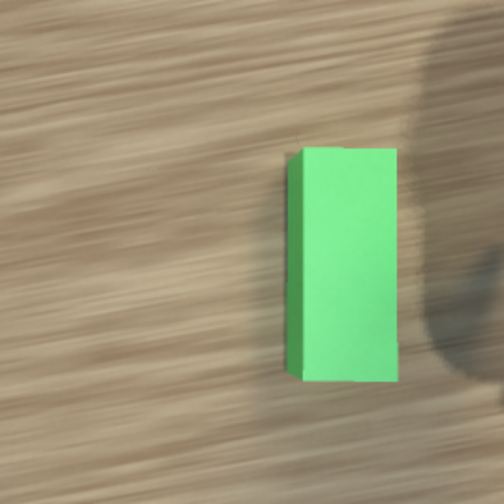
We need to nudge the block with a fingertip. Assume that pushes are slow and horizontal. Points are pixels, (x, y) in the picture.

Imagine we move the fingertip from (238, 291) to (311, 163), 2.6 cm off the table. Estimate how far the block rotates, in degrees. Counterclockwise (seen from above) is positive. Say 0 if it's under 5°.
-7
